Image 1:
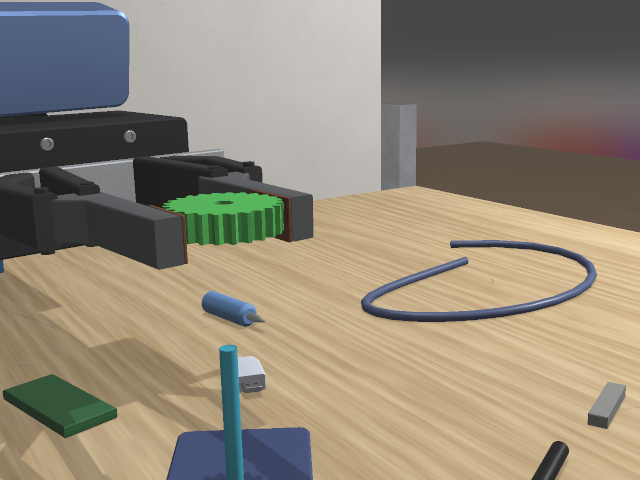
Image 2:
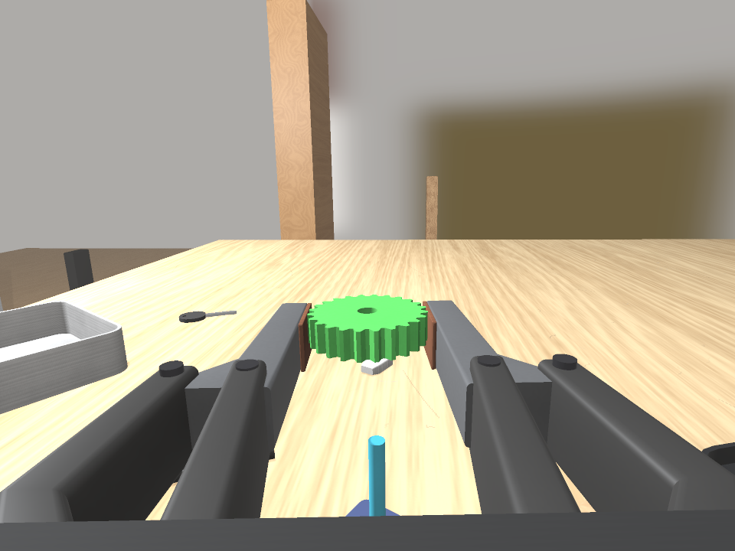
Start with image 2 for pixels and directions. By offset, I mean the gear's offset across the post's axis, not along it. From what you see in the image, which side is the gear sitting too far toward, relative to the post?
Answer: The left
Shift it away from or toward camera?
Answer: Away
